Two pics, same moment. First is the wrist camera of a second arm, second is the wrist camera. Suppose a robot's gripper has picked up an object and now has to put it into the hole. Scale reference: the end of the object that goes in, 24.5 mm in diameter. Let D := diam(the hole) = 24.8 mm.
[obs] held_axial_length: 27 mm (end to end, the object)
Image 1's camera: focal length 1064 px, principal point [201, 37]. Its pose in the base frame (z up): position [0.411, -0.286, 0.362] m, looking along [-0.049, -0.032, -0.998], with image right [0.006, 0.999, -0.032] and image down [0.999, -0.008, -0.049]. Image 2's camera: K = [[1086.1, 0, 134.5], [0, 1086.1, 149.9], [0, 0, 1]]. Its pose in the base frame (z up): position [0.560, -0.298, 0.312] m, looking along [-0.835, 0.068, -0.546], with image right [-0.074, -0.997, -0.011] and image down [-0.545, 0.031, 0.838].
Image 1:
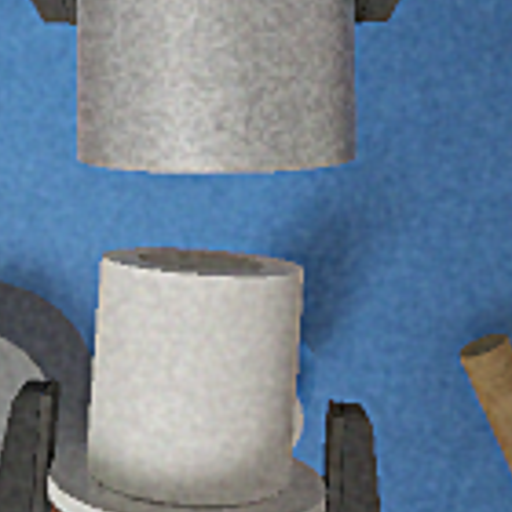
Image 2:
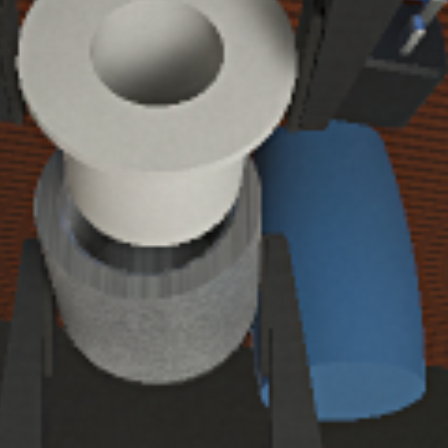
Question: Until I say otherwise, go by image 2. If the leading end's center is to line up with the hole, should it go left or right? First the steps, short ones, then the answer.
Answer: Leading end at [153, 167], hole at [147, 197]
Gap along the axis ≈ 12.5 mm
Pushed straight in, it lands at [158, 215]
Its miss has a component of 9.5 px right
Scale that way ≈ 6.67 px/mm
Offset = 9.5 / 6.67 = 1.4 mm
So: left
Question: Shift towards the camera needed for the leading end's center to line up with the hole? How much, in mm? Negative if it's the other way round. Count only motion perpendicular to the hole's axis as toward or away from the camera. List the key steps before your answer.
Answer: Image 2: leading end at [153, 167], hole at [147, 197]
Image 1: leading end at [202, 261], hole at [216, 155]
Let g be the gap along the axis, d the offset away from image 2's camera, and s the offset to the right in image 2
s ≈ 1.4 mm
In image 2 it looks 4.1 mm out along the axis: 0.55 g + 0.83 d - 0.01 s = 4.1
In image 1 it looks 12.8 mm out along the axis: 0.99 g - 0.11 d - 0.01 s = 12.8
Solving: g = 12.6 mm, d = -3.4 mm
So: -3.4
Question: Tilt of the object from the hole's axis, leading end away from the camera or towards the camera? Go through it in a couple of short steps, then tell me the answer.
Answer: If it were straight, the object would be seen about 35° from end-on
It's seen about 30° from end-on
Its tail end leans 35 - 30 = 5° towards the camera, so its leading end points away from the camera
So: away
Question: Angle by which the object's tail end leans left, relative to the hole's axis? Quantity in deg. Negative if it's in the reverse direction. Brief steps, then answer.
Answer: Leading end at [153, 167]
20 mm back along its center line: [156, 86]
If it were straight, that would be at [144, 75]
The difference has a component of 10.5 px right
At about 8.04 px/mm, that's 10.5 / 8.04 = 1.3 mm
Its tail end leans asin(1.3 / 20) = 4° that way, so its leading end points left
So: -4
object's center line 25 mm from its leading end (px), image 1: [188, 470]
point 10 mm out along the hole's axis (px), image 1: [217, 235]
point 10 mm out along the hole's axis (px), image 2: [142, 159]
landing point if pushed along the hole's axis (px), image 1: [201, 158]
